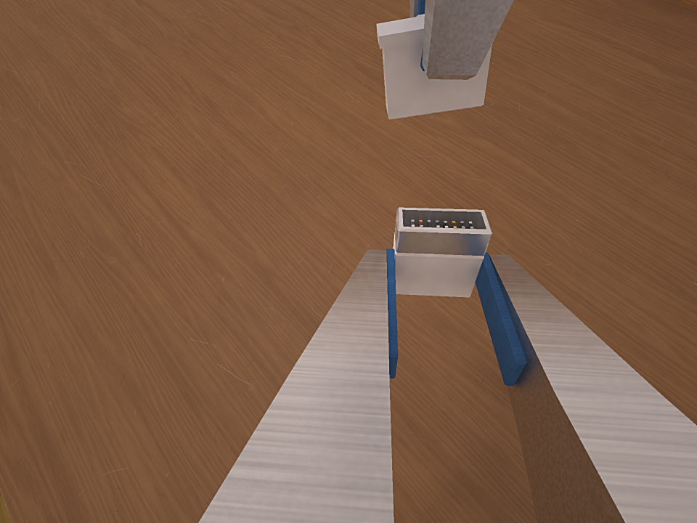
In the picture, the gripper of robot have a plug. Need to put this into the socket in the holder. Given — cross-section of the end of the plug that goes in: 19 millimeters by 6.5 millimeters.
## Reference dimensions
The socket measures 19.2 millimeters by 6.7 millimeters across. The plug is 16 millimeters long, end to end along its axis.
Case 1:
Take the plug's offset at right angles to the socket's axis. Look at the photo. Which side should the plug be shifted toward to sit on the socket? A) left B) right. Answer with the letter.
B
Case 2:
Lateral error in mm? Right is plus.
-7 mm
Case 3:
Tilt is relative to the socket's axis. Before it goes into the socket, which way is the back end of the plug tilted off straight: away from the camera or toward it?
The back end is tilted 6° toward the camera.
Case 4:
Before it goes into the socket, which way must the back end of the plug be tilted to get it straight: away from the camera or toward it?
The back end must be tilted 6° away from the camera.
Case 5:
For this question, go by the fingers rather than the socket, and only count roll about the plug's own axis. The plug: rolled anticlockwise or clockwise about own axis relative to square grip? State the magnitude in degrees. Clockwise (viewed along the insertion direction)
0°
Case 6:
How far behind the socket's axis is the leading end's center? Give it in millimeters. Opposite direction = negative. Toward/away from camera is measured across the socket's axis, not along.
6
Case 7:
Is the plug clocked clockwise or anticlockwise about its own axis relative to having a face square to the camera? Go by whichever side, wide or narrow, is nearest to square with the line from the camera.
anticlockwise
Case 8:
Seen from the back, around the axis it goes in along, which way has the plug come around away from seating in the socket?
Counterclockwise
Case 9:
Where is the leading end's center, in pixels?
(432, 106)
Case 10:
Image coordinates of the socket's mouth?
(442, 219)
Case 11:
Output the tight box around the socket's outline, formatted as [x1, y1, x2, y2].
[402, 209, 486, 229]
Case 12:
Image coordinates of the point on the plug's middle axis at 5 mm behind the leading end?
(433, 81)
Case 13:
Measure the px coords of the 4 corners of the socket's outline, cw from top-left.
(402, 209), (481, 211), (486, 229), (403, 226)
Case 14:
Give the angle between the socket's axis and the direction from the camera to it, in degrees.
53
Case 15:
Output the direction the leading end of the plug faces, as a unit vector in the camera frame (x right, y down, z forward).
[0.15, 0.65, 0.75]
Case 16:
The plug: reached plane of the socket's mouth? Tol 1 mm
no
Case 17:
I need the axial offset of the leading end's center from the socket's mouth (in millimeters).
24
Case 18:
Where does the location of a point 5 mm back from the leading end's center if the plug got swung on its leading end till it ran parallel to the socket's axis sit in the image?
(436, 80)
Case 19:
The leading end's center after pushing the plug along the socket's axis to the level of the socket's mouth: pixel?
(418, 200)
